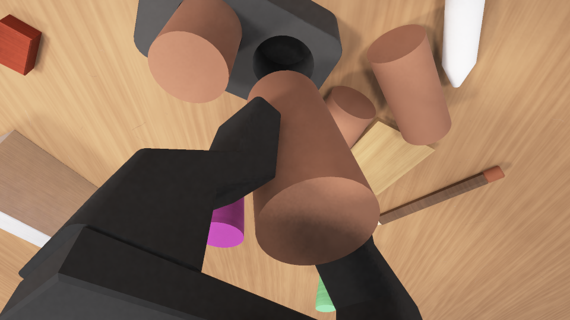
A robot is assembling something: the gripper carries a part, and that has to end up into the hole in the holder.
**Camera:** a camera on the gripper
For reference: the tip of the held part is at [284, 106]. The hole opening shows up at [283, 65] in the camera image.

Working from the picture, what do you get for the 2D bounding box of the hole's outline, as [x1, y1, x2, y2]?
[252, 35, 313, 91]

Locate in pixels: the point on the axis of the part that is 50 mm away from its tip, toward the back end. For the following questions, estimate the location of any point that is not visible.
[307, 188]

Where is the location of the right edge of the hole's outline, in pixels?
[313, 68]

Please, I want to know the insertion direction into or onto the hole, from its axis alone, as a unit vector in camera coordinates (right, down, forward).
[0.03, -0.73, 0.69]

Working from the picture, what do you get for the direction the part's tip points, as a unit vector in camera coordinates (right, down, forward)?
[-0.14, -0.59, 0.80]

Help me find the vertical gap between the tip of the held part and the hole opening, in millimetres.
38.1 mm

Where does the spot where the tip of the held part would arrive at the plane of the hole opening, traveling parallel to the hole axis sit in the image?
[287, 59]

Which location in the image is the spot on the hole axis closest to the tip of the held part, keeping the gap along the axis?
[278, 113]

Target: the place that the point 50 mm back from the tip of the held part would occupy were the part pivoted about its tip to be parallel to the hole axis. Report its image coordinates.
[276, 211]

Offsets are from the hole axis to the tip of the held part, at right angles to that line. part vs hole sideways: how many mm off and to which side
1.9 mm, right

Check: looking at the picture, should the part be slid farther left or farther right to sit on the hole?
Farther left

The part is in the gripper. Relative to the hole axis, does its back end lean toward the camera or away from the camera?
Toward

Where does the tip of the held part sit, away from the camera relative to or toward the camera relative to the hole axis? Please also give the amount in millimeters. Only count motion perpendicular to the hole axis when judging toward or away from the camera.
Toward, 3.5 mm

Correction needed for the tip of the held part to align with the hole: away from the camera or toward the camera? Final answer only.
Away

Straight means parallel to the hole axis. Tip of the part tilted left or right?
Left
